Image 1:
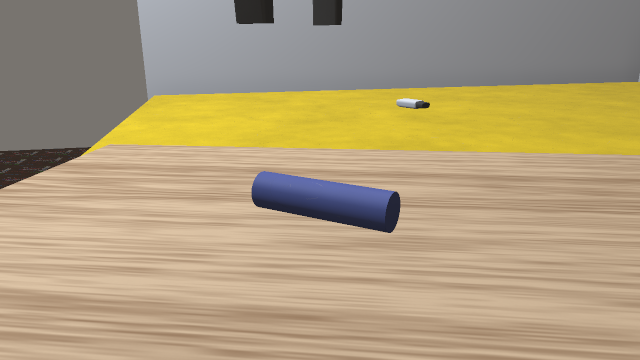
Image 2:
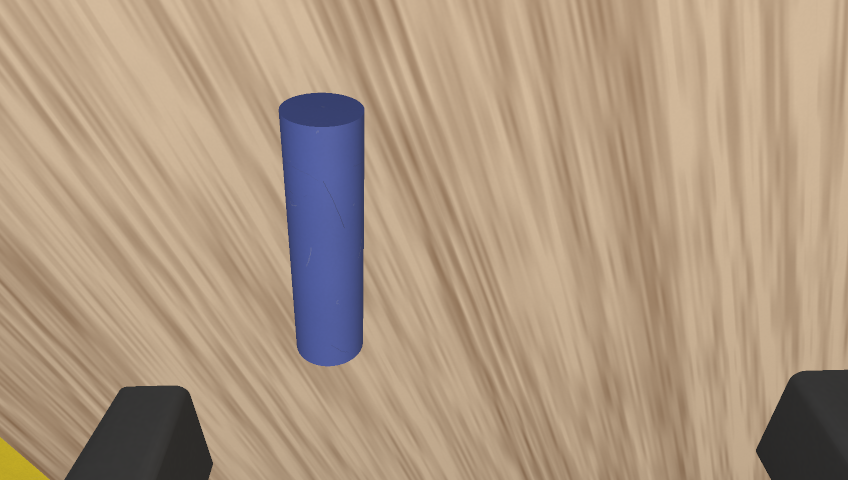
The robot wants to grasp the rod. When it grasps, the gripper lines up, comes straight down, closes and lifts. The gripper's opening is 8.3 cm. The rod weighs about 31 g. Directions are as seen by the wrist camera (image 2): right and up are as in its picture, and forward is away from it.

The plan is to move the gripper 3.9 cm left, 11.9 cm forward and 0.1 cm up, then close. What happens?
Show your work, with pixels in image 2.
Open fingertips: (213, 319) and (460, 313)
Their height above the table: 1.0 cm
Way in: clear.
The fingers overlap it by 1.3 cm from their tips.
Width at the pads: 2.2 cm
Once gripped, the pads press on it head-on.
Weight: about 31 g
Center of mass: (326, 240), 3.3 cm horizontally from the middle of where it's gripped
The pads can hold that.
Answer: It's held firmly, and lifts cleanly.
